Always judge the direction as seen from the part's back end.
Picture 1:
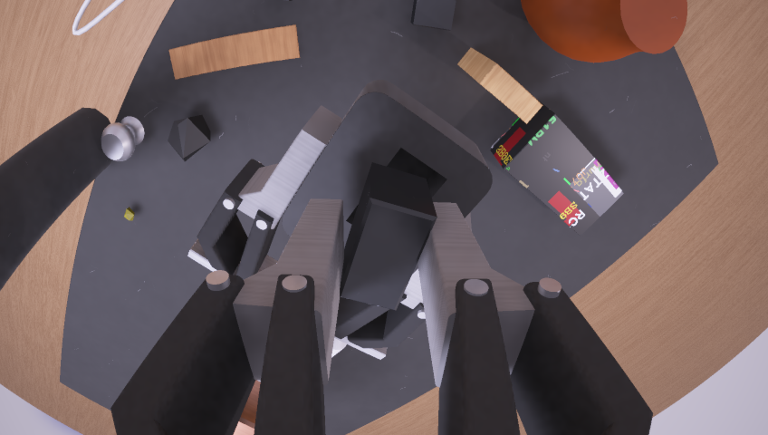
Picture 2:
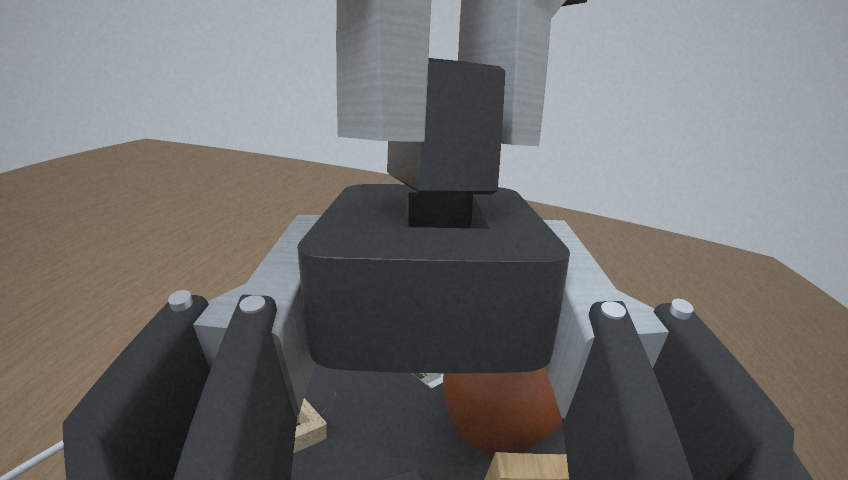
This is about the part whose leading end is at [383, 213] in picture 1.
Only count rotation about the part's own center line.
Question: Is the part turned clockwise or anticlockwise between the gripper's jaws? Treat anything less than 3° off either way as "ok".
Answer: Clockwise

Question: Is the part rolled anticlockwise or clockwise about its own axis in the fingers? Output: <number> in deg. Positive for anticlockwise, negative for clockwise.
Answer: -16
